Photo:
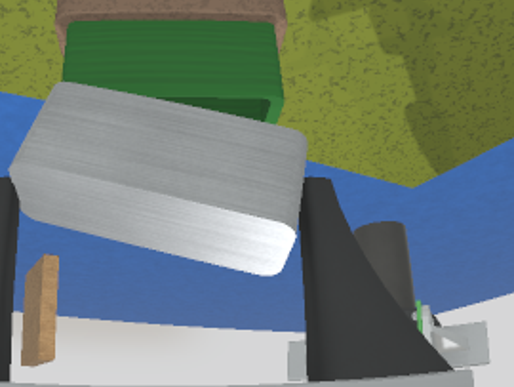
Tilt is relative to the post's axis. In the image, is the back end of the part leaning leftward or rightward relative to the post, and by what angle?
Leftward, 14°
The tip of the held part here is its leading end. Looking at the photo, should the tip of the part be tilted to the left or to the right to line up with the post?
To the left.
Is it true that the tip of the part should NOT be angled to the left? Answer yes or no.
no
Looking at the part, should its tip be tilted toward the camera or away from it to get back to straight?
toward
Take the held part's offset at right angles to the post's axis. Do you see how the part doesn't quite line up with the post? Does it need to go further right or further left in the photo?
It needs to go further left.
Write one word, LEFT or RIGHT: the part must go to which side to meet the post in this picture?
LEFT
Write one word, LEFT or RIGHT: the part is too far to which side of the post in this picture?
RIGHT
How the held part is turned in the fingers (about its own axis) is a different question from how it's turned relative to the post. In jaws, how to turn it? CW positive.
-2°
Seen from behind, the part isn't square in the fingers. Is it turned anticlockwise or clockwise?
clockwise
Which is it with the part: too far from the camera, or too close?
Too close to the camera, 9 mm.
